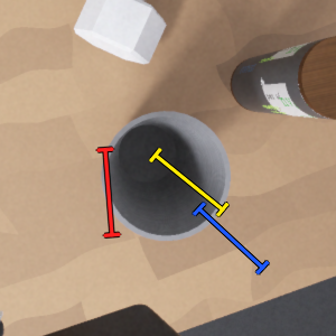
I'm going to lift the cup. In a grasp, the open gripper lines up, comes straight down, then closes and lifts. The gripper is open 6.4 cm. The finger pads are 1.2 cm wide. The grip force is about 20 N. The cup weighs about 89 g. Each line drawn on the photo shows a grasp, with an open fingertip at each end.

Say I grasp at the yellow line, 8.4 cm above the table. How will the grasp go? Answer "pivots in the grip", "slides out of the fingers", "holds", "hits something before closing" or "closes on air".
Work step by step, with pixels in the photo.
Open fingertips: (155, 155) and (222, 209)
Way in: clear.
The fingers overlap it by 2.6 cm from their tips.
Width at the pads: 0.5 cm
Once gripped, the pads press on it head-on.
Weight: about 89 g
Center of mass: (154, 161), 4.0 cm horizontally from the middle of where it's gripped
The pads can hold that.
Answer: holds
